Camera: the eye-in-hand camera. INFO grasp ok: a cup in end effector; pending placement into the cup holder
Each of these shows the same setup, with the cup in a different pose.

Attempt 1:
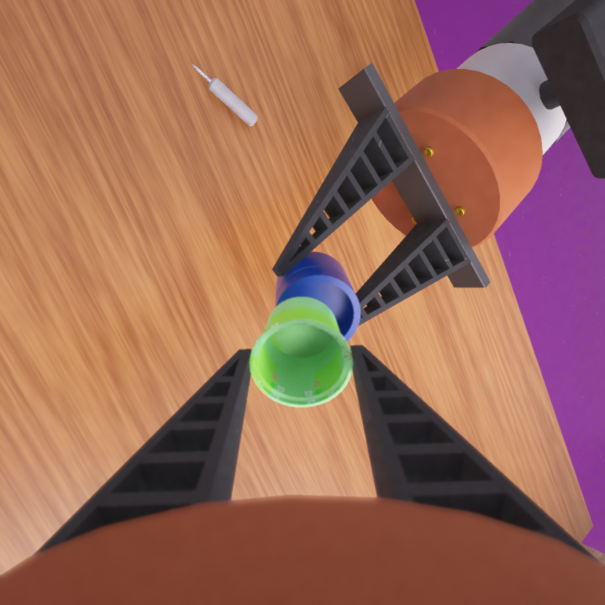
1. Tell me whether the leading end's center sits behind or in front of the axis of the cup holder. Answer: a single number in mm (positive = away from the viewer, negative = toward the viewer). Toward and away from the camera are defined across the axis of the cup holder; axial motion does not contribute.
-1
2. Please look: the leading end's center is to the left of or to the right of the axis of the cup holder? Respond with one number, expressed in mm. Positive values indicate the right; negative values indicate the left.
-7
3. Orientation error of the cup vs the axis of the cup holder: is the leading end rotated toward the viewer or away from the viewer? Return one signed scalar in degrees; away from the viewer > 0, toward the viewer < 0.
-2.1
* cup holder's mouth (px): [317, 315]
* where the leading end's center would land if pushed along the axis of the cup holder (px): [300, 316]

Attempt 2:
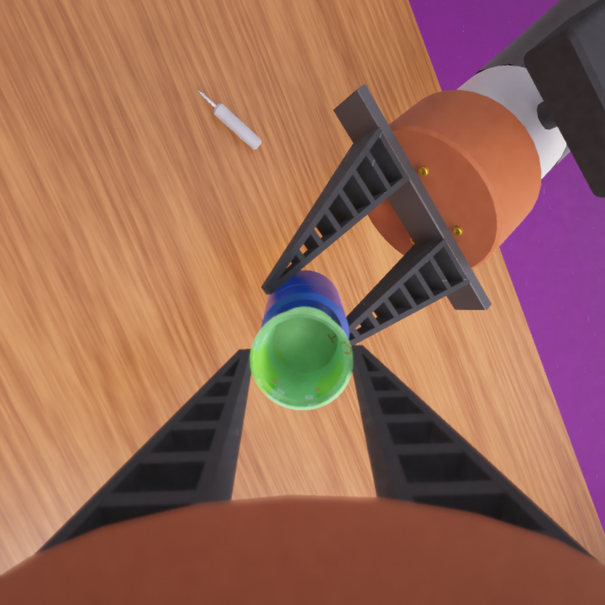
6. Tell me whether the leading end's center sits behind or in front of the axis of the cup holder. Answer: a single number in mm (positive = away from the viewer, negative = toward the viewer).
0
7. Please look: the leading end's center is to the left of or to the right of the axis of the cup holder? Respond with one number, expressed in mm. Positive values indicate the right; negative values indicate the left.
0
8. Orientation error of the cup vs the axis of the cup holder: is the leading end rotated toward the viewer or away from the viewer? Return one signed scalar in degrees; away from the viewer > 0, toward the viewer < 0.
9.3
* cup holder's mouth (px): [304, 334]
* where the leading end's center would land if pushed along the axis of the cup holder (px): [304, 335]

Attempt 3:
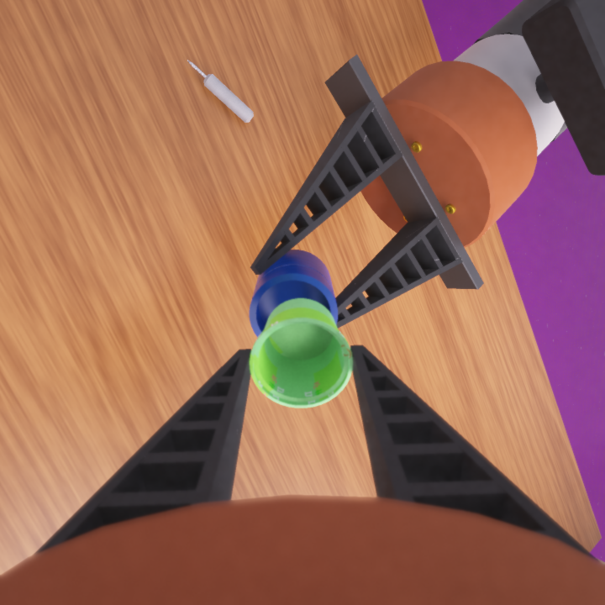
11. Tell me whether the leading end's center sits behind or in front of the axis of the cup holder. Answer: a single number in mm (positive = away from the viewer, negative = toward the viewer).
3
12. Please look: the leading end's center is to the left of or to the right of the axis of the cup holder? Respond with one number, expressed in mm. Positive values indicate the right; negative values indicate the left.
3
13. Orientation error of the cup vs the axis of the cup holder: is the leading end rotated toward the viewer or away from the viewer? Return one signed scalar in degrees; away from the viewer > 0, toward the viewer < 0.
0.3
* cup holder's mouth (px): [293, 315]
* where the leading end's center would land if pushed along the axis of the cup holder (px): [300, 322]
